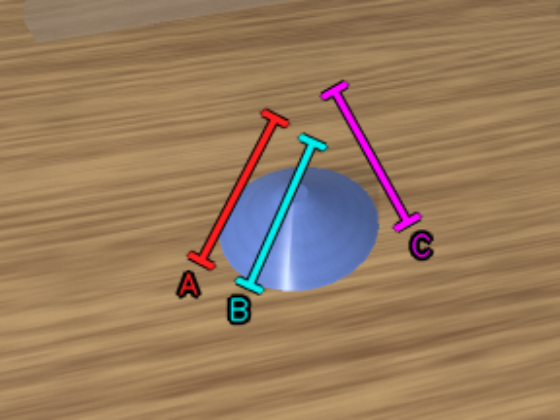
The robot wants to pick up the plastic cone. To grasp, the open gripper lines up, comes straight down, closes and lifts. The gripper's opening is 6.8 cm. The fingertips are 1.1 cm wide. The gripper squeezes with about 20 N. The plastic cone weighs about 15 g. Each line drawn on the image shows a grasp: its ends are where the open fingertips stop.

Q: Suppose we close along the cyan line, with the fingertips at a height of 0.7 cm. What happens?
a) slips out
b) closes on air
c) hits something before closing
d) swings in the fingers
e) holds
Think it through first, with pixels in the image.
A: Open fingertips: (249, 285) and (312, 142)
Way in: clear.
The fingers overlap it by 0.9 cm from their tips.
They meet a corner or a slope.
That's too steep for friction to hold.
Answer: a
